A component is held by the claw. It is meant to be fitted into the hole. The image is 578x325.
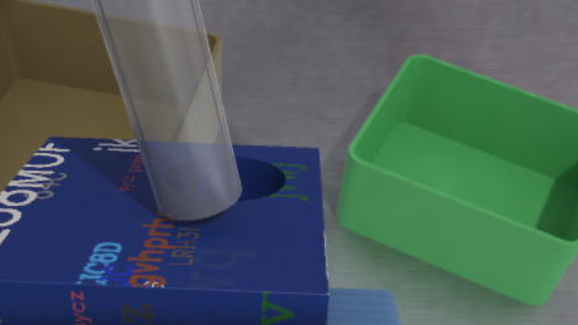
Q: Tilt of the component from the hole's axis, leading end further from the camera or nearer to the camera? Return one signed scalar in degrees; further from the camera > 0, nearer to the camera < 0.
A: 5
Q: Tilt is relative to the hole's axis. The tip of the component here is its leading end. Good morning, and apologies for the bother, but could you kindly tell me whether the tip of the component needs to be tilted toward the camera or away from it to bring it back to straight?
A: Toward
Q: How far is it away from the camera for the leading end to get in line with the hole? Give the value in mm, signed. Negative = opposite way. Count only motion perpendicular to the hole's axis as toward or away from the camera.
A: 10
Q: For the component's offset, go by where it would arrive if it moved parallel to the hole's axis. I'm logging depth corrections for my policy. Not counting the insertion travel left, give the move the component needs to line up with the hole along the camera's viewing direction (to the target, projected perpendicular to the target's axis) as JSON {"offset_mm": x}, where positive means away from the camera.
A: {"offset_mm": 10}
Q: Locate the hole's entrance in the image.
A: [226, 177]
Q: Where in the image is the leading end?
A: [200, 197]
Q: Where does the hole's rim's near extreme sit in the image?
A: [227, 201]
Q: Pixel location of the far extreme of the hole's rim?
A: [225, 156]
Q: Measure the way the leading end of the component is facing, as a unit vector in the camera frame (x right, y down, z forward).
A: [0.17, 0.75, 0.64]
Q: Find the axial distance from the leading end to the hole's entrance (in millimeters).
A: 2 mm
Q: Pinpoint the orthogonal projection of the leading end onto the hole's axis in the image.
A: [226, 161]
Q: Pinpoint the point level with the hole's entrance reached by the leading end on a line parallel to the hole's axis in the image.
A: [200, 214]
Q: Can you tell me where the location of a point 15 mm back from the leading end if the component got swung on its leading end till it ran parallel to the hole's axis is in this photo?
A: [195, 42]
